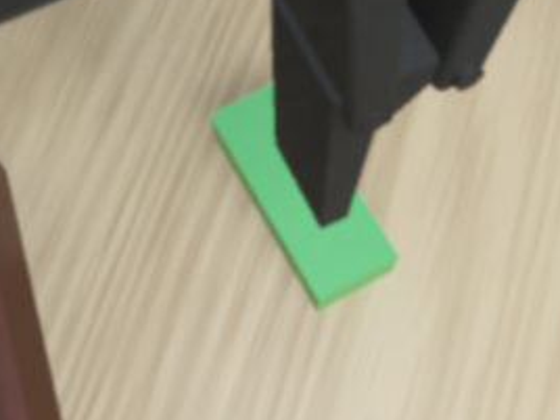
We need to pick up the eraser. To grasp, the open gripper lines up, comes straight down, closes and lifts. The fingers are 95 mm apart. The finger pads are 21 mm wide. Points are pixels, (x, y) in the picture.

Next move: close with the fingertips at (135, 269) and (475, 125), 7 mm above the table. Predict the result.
It's held firmly, and lifts cleanly.
